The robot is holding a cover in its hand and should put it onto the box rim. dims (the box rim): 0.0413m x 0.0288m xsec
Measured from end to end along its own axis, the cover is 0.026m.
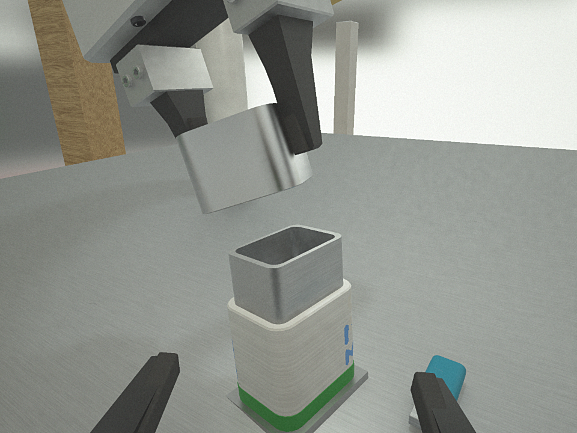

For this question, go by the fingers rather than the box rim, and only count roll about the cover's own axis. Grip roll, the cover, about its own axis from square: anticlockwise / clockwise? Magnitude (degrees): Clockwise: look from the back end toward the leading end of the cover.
anticlockwise, 28°
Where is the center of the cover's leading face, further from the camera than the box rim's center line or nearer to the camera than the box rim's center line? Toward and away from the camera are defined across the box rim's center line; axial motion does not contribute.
nearer
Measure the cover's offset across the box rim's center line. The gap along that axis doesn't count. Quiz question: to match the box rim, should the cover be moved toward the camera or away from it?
Away from it
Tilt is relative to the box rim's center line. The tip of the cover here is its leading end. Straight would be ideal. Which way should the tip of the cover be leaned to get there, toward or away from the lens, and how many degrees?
Away from the lens, 10°
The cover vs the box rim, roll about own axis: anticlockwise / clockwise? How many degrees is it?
anticlockwise, 36°
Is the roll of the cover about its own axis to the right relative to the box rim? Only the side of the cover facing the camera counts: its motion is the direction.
yes
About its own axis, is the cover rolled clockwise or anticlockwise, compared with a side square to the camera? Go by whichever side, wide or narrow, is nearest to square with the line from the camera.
clockwise
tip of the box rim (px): (286, 243)
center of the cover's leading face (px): (263, 193)
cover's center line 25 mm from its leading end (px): (242, 126)
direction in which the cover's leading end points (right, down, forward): [0.30, 0.95, 0.13]
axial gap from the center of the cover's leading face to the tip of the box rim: 23.3 mm
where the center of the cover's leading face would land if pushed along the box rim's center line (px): (269, 252)
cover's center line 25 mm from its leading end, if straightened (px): (256, 122)
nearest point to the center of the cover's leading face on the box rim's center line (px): (281, 187)
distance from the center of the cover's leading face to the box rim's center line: 10.3 mm
